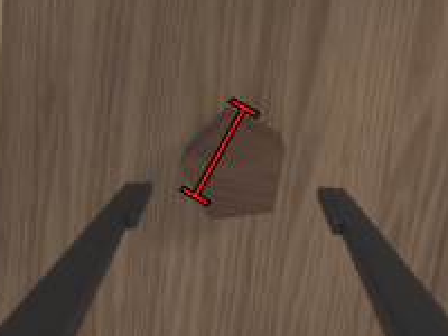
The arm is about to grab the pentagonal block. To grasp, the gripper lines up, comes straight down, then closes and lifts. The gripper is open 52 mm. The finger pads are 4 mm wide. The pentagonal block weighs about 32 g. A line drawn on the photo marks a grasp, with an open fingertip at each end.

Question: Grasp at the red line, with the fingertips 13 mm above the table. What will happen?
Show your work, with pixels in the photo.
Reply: Open fingertips: (195, 196) and (244, 107)
Way in: clear.
The fingers overlap it by 19 mm from their tips.
Width at the pads: 41 mm
Once gripped, the pads press on it about 20° from head-on.
Weight: about 32 g
Center of mass: (234, 163), 9 mm horizontally from the middle of where it's gripped
The pads can hold that.
Answer: It's held firmly, and lifts cleanly.
